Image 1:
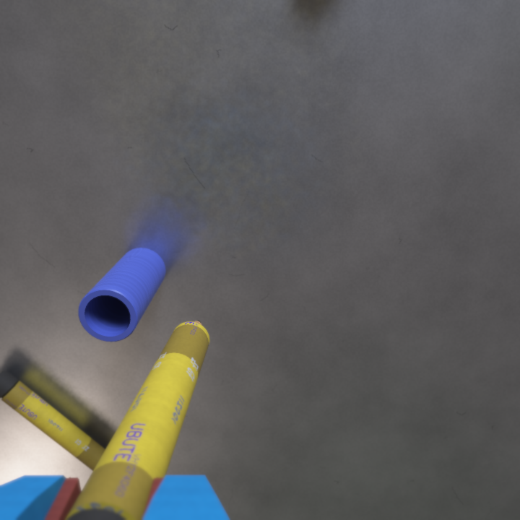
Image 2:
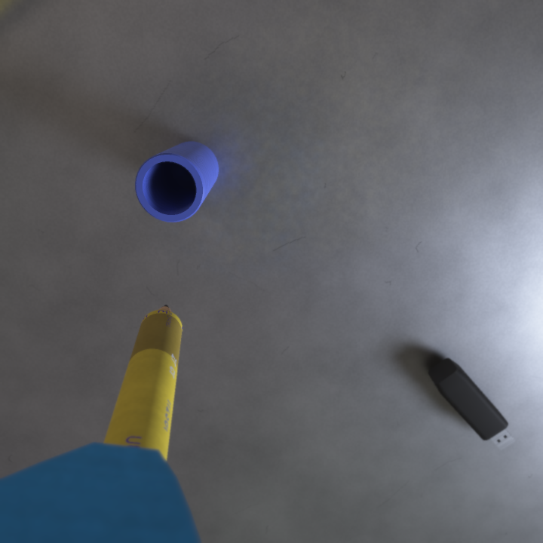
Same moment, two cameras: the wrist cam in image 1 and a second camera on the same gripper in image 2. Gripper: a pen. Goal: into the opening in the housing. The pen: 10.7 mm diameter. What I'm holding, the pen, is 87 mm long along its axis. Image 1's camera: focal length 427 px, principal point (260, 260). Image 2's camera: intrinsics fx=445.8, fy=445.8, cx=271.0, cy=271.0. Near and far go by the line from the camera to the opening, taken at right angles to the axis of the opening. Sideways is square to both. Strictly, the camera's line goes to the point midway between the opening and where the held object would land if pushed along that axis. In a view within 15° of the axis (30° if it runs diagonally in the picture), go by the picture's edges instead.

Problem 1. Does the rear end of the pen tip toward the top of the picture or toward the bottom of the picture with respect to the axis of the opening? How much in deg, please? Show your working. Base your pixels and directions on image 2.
Leading end at (166, 306)
50 mm back along its center line: (142, 417)
If it were straight, that would be at (112, 419)
The difference has a component of 1.1 px toward the top of the picture
At about 4.48 px/mm, that's 1.1 / 4.48 = 0.2 mm
Its rear end leans asin(0.2 / 50) = 0° that way
Answer: 0°
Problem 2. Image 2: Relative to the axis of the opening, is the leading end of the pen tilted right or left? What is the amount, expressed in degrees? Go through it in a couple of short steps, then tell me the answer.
Leading end at (166, 306)
50 mm back along its center line: (142, 417)
If it were straight, that would be at (112, 419)
The difference has a component of 30.0 px right
At about 5.42 px/mm, that's 30.0 / 5.42 = 5.5 mm
Its rear end leans asin(5.5 / 50) = 6° that way, so its leading end points left
Answer: Left, 6°
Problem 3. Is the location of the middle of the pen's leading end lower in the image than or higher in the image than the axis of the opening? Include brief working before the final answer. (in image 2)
Leading end at (166, 306), opening at (169, 188)
Gap along the axis ≈ 10.4 mm
Pushed straight in, it lands at (172, 292)
Its miss has a component of 103.8 px toward the bottom of the picture
Scale that way ≈ 3.21 px/mm
Offset = 103.8 / 3.21 = 32.3 mm
Answer: Lower
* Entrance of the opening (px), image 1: (107, 316)
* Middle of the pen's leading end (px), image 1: (198, 321)
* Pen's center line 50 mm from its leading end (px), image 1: (157, 412)
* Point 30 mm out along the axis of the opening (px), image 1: (70, 365)
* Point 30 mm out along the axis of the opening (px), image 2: (143, 211)
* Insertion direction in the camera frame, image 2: [-0.02, -0.35, 0.94]
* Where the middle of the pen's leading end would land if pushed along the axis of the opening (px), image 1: (202, 307)
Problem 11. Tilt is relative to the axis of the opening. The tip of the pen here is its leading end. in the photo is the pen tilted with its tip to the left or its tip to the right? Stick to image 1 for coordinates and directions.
right
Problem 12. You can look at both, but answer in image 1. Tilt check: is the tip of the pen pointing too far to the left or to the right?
right
